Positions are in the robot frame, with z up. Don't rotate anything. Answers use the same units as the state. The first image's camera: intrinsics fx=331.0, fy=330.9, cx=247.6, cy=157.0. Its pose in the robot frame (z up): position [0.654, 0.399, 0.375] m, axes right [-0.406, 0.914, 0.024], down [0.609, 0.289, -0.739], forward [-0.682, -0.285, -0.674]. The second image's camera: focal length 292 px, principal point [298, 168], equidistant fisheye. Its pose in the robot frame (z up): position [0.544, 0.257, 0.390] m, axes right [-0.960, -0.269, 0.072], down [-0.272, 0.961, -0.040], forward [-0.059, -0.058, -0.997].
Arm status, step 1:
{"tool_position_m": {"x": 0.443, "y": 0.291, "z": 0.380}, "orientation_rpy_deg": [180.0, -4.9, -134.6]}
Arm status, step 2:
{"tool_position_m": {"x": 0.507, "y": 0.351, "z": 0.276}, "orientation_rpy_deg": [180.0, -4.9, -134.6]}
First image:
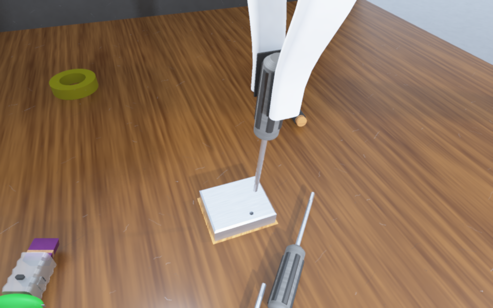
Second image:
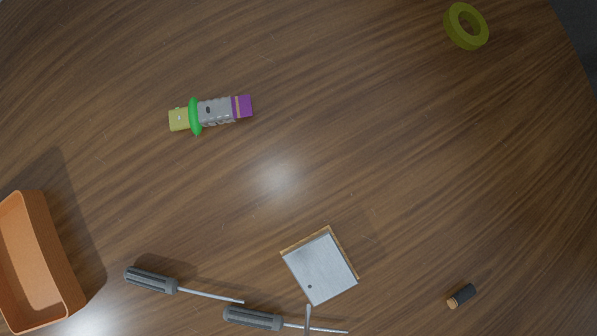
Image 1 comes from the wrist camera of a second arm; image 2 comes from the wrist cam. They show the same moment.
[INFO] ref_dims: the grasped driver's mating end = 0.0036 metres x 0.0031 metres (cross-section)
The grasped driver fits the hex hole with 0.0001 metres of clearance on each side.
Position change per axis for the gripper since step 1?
{"x": 0.064, "y": 0.060, "z": -0.104}
